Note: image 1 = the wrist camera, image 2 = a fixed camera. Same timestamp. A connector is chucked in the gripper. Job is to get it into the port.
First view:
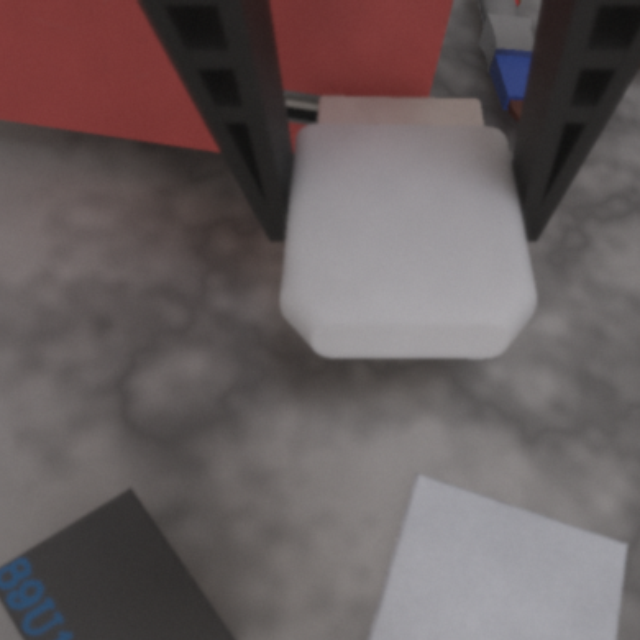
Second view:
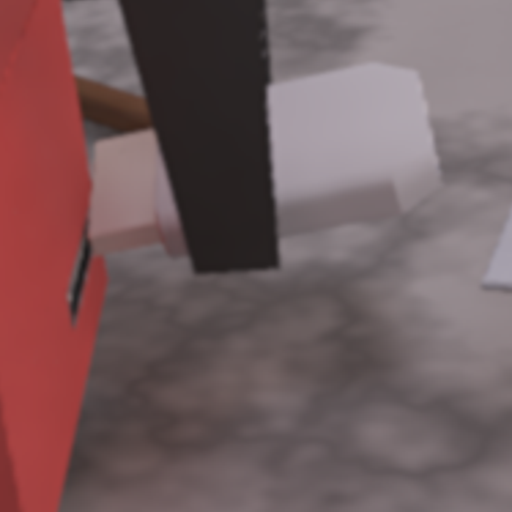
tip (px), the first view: [399, 108]
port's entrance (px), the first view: [311, 110]
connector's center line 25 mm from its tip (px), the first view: [404, 206]
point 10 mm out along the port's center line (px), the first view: [306, 152]
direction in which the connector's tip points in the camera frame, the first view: [-0.02, -0.82, 0.58]
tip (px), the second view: [95, 197]
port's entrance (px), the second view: [81, 266]
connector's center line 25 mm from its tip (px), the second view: [253, 163]
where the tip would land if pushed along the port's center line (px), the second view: [89, 198]
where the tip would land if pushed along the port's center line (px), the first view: [399, 104]

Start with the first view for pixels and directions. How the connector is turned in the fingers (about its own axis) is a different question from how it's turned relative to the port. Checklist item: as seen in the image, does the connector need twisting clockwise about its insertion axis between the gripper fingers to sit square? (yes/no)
No

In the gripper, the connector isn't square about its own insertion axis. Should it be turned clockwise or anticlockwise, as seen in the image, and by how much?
anticlockwise, 2°

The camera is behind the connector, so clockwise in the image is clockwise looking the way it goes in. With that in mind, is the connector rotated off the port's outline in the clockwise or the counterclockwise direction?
It's rotated off in the counterclockwise direction.

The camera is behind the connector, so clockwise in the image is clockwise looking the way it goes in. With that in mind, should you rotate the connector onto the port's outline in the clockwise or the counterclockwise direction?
Rotate it in the clockwise direction.

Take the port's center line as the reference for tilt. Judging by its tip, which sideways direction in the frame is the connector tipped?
Left

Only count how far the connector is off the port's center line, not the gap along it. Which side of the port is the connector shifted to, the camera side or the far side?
The camera side, 3 mm.

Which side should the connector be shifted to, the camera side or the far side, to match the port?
The far side, 3 mm.

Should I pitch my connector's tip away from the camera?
No.

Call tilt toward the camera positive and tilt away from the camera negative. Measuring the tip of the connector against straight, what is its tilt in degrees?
-8°

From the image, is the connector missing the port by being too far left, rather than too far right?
No

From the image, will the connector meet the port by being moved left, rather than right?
Yes
